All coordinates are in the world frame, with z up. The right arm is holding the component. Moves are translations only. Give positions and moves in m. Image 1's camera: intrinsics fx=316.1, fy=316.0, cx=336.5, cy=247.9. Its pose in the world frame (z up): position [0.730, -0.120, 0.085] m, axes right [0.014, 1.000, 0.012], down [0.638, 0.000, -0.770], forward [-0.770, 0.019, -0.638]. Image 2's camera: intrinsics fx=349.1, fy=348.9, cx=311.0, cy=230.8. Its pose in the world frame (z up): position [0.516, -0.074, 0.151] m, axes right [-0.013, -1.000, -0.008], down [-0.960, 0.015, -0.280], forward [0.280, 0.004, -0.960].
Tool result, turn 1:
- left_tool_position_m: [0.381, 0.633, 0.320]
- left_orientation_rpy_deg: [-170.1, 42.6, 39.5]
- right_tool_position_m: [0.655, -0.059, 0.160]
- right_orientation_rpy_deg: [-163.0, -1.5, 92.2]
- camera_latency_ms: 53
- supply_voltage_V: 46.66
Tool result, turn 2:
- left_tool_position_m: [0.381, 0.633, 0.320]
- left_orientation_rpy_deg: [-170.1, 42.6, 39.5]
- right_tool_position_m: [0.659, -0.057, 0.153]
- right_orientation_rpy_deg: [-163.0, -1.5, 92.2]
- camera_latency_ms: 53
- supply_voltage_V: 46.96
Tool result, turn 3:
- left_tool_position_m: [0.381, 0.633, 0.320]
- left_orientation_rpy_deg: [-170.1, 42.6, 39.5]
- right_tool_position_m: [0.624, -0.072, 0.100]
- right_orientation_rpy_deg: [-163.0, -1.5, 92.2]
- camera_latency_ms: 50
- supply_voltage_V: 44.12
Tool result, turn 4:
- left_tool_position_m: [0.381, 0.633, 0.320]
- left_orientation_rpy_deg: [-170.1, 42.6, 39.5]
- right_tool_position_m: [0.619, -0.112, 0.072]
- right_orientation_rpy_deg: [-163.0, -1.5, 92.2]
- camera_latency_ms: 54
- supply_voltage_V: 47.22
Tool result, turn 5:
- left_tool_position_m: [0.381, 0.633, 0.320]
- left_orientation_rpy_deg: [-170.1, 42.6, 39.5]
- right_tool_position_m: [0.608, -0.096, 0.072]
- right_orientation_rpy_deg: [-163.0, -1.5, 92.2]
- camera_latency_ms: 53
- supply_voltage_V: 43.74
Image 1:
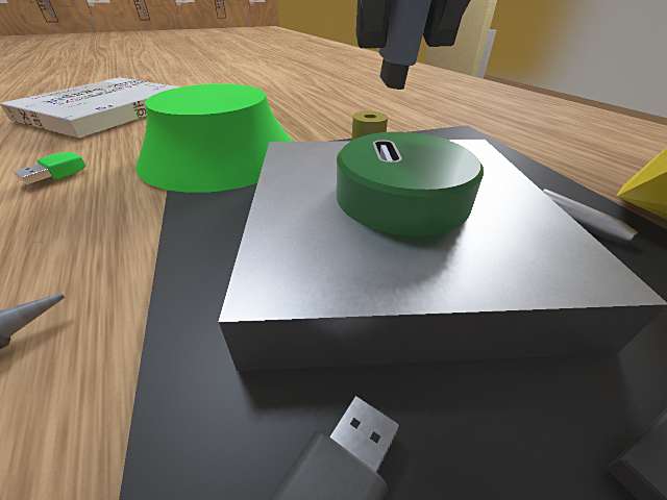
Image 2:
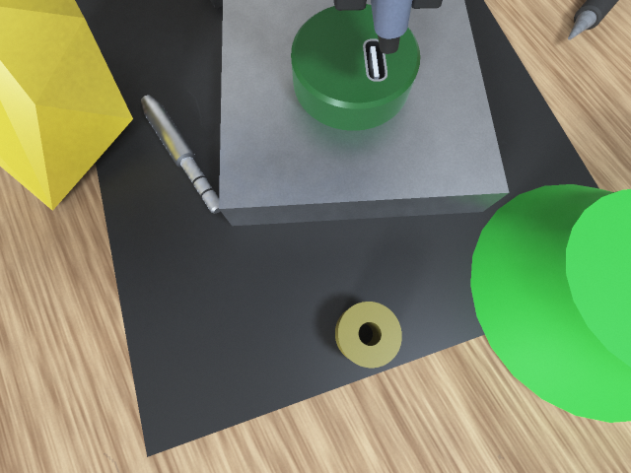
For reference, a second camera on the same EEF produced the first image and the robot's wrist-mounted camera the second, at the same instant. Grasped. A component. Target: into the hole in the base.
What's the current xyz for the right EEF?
[0.608, -0.096, 0.072]
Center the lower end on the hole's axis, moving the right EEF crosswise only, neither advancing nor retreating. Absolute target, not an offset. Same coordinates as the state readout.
[0.616, -0.096, 0.072]
